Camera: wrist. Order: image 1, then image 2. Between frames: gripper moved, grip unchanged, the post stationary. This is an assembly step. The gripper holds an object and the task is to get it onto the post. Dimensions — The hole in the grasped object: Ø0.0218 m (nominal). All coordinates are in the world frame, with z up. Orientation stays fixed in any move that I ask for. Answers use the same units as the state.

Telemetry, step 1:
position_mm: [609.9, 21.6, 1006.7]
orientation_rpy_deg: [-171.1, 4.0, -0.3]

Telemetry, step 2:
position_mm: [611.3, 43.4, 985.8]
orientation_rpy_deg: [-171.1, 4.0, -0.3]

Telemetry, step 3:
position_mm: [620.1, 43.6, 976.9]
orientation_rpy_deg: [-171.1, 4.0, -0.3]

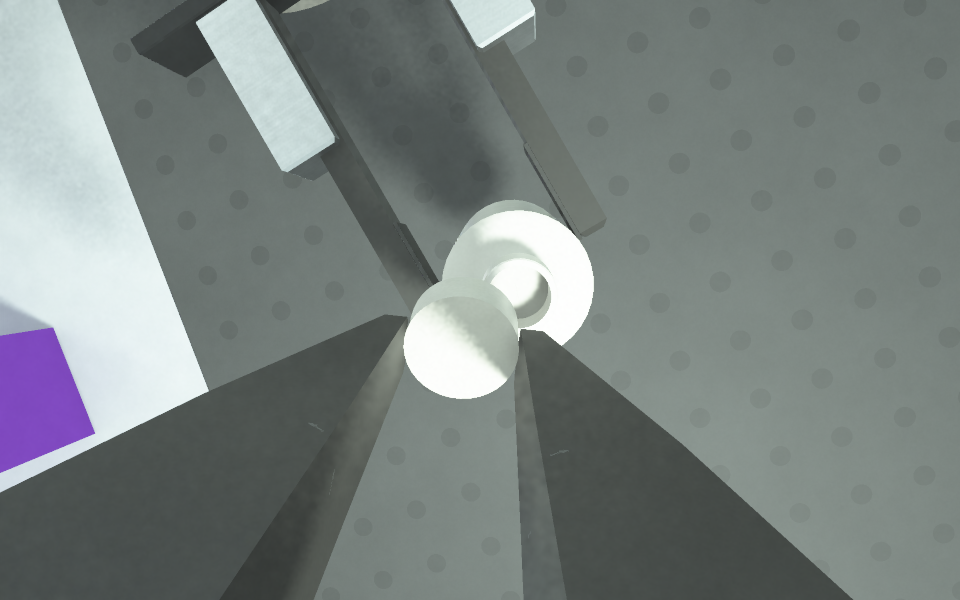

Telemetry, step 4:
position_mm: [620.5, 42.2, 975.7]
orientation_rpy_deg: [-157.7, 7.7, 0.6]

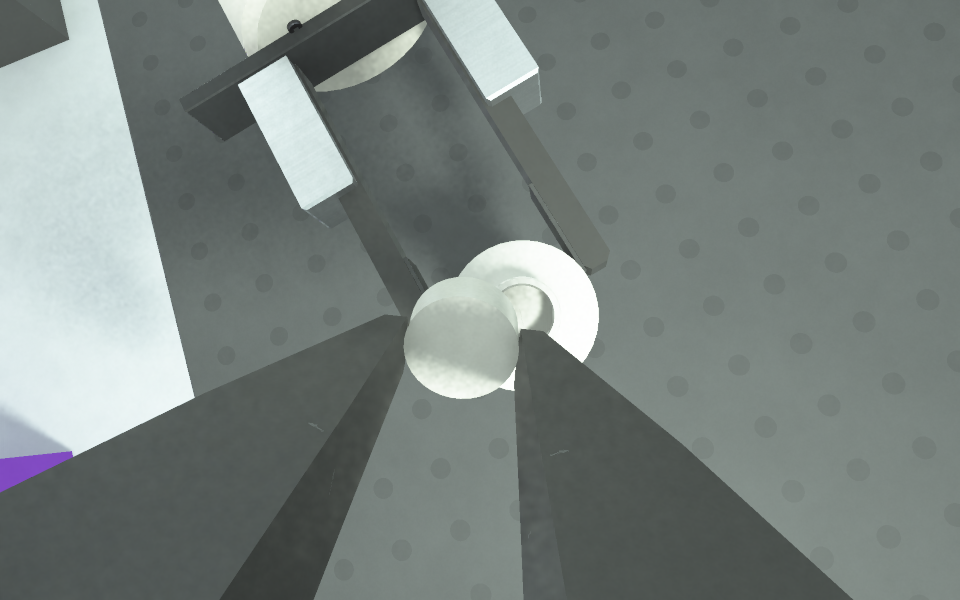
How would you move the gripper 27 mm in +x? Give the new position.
[647.5, 42.2, 975.7]
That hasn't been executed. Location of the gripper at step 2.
[611.3, 43.4, 985.8]
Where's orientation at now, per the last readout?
[-157.7, 7.7, 0.6]
